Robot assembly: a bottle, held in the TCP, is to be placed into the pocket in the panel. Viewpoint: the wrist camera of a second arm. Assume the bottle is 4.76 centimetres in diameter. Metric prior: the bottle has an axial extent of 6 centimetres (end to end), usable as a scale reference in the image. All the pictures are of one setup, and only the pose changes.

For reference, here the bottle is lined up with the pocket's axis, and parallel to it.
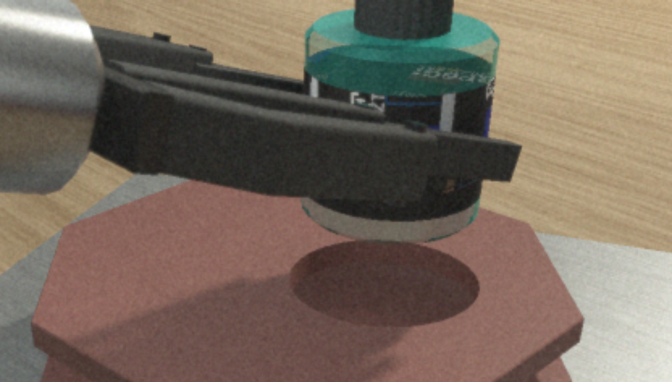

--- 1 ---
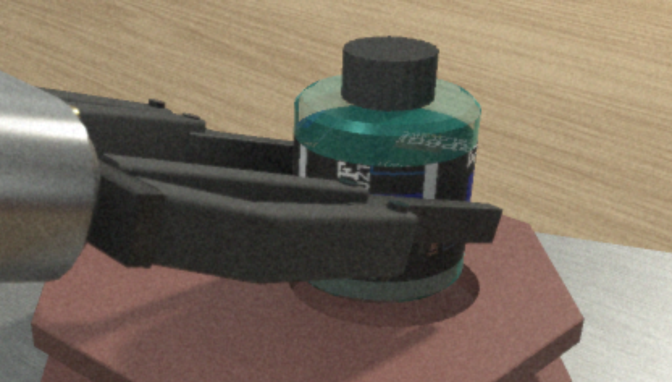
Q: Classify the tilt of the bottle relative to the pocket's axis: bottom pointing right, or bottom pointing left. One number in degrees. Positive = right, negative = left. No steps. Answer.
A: 0

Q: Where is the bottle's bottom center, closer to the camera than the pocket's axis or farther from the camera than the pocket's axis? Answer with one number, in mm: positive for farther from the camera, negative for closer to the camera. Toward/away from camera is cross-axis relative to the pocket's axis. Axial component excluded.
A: 0.7

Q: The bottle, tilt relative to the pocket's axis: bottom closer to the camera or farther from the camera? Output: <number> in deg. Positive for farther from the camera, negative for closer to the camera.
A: 0

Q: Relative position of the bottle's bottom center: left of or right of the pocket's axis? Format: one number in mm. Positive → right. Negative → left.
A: -2.4

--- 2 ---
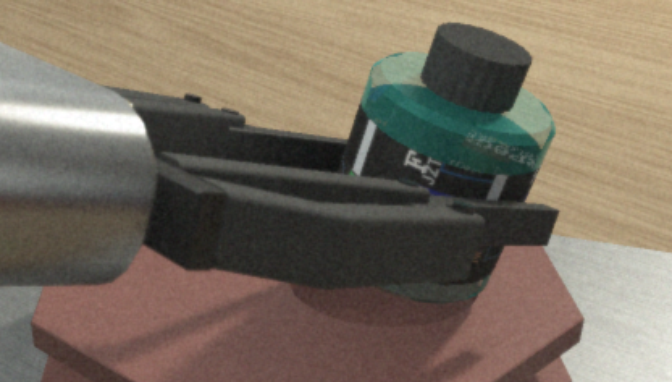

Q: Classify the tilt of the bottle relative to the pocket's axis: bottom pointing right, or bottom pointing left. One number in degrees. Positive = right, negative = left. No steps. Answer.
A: -15

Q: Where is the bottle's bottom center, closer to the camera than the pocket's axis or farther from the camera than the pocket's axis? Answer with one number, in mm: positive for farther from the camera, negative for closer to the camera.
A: -5.1

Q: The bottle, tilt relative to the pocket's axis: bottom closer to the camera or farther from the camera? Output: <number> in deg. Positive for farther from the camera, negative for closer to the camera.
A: 3

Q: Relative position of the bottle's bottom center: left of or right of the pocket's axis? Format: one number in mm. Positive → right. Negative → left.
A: 4.7

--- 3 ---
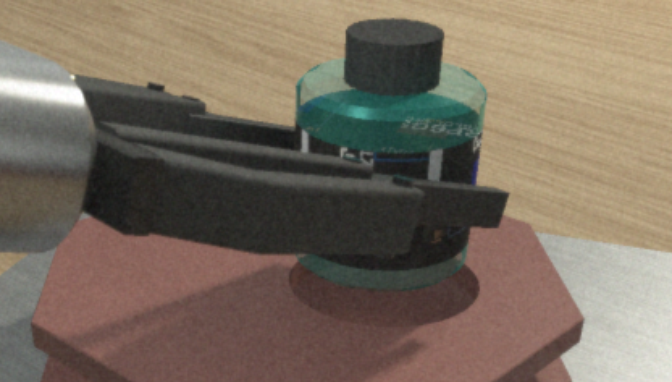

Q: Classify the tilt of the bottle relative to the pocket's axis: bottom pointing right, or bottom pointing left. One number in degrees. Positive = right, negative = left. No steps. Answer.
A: 0

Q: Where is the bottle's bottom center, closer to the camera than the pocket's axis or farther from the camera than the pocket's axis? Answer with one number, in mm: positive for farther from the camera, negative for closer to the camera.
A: -1.7

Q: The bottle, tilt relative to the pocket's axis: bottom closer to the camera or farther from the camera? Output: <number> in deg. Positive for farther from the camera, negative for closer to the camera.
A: 1

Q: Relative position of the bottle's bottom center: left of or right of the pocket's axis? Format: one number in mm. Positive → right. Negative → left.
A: -1.9

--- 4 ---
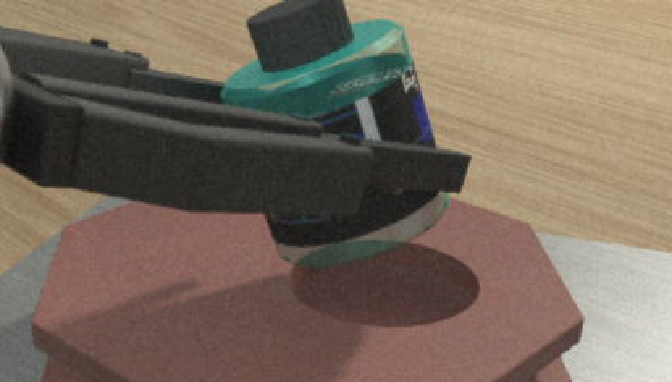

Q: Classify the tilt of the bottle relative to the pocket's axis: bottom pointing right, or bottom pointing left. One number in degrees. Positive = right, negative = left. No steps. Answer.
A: 20

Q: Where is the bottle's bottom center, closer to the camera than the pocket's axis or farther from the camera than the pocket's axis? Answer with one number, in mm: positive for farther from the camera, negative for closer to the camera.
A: -6.6

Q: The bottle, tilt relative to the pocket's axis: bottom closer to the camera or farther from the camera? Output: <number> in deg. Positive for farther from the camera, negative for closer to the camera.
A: -2

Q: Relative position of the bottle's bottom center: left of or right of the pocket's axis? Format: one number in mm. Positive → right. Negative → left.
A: -6.1

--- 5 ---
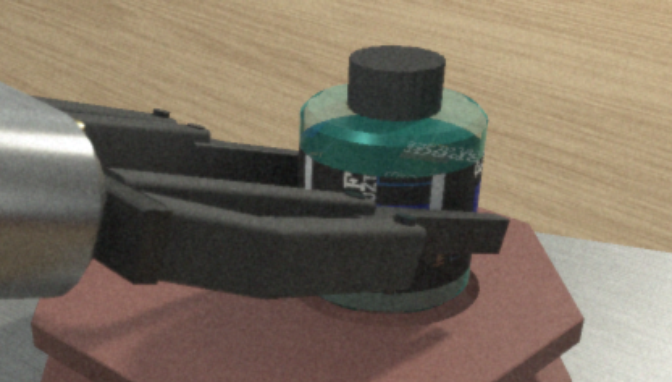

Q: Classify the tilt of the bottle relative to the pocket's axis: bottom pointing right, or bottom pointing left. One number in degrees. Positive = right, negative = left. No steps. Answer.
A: 0

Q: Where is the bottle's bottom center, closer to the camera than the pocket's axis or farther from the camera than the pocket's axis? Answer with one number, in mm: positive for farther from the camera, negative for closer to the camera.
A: -2.4

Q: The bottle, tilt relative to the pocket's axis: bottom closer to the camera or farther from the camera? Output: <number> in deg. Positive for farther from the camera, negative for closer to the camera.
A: 0

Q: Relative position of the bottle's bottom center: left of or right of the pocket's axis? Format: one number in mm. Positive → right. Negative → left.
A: -0.7
